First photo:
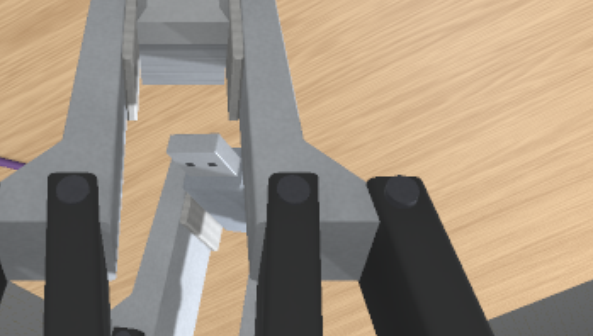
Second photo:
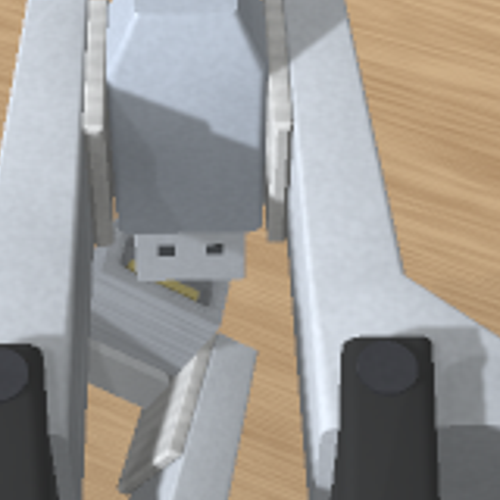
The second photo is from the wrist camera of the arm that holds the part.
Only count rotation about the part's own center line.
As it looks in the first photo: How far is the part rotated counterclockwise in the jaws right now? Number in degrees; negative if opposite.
0
